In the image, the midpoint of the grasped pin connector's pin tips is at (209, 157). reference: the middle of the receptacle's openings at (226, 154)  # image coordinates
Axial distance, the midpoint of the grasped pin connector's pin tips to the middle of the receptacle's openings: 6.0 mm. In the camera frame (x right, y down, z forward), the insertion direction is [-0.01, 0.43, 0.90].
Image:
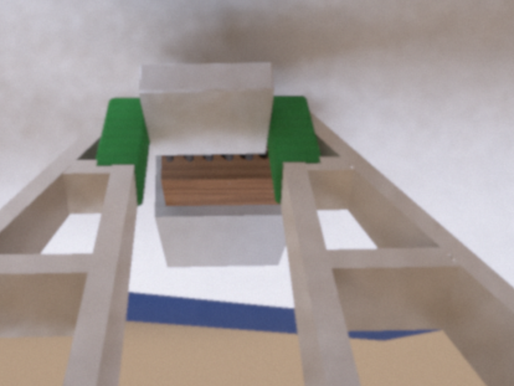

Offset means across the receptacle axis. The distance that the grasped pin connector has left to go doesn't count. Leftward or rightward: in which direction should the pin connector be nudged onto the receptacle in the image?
Rightward

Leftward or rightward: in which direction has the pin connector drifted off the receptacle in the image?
Leftward

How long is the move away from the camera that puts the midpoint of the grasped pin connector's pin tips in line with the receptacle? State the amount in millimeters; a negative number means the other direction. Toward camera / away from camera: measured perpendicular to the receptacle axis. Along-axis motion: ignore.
3.3

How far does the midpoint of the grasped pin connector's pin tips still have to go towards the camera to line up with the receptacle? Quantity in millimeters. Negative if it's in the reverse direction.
-3.3

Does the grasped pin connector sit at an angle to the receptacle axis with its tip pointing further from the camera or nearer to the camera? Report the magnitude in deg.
0°

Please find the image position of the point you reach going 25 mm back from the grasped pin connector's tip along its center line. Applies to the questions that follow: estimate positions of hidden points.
(206, 90)

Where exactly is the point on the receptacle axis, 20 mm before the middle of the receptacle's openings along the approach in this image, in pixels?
(228, 105)

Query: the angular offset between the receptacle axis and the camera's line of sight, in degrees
23°

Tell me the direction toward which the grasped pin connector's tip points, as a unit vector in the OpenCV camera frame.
[0.00, 0.42, 0.91]

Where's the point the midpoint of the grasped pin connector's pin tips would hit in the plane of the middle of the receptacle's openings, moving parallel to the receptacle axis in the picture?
(209, 170)

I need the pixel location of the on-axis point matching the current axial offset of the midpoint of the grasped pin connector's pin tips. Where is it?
(227, 140)

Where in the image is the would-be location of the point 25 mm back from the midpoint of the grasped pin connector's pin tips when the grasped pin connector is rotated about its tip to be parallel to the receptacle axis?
(209, 90)
